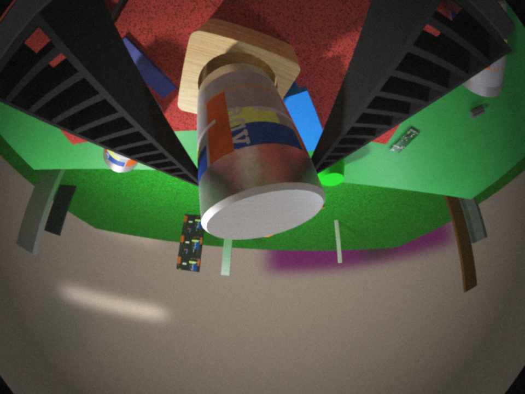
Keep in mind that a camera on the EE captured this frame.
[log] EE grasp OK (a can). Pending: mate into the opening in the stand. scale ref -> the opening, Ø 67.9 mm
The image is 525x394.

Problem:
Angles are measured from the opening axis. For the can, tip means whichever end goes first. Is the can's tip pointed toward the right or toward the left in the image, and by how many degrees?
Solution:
Toward the left, 13.4°

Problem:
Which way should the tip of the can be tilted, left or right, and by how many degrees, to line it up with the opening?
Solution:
Right, 13.4 degrees

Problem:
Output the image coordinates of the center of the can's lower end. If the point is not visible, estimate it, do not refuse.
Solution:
(236, 96)

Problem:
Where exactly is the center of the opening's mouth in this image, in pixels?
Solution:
(236, 88)

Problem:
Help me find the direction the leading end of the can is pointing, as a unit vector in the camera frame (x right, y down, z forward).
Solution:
[-0.21, -0.87, 0.45]

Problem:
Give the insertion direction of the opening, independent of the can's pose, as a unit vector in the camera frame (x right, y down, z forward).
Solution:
[0.03, -0.89, 0.46]

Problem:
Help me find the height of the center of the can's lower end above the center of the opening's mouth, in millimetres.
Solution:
9 mm

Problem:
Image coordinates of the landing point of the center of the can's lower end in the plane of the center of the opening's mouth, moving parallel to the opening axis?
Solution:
(237, 90)
